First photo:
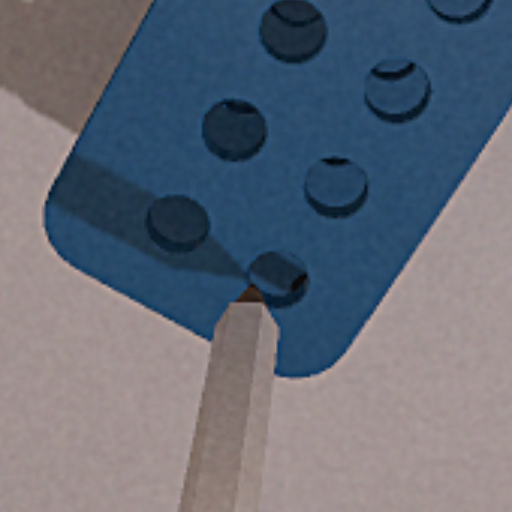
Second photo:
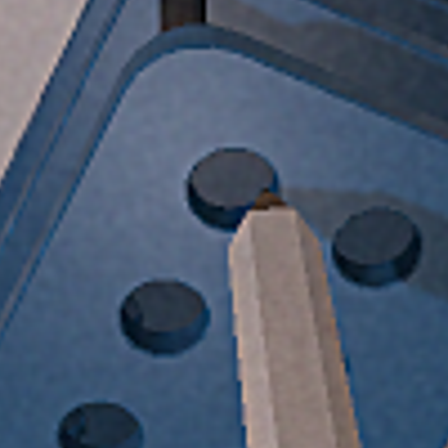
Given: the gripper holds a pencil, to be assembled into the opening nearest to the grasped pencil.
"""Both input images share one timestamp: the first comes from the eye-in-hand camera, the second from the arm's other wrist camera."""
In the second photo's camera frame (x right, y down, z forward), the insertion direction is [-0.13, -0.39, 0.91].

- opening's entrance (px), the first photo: (276, 280)
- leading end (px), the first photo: (253, 285)
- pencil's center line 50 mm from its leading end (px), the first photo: (221, 494)
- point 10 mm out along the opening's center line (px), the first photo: (272, 309)
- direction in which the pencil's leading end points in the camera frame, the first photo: [0.14, -0.44, 0.89]
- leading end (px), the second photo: (265, 192)
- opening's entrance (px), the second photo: (233, 190)
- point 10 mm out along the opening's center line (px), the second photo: (238, 239)
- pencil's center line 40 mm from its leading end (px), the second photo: (296, 396)
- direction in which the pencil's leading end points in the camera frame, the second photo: [-0.13, -0.33, 0.93]
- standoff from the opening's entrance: 0.001 m
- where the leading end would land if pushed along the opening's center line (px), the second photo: (265, 185)
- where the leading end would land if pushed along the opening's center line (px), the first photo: (254, 281)
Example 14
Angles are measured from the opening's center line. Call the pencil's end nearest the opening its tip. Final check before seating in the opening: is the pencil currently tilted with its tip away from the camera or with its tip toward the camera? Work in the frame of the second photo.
It is tilted with its tip 3° away from the camera.
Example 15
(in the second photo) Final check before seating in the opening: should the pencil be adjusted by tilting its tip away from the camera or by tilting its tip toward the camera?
It should be adjusted by tilting its tip 3° toward the camera.
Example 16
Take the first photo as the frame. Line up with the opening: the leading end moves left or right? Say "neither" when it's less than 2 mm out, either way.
right
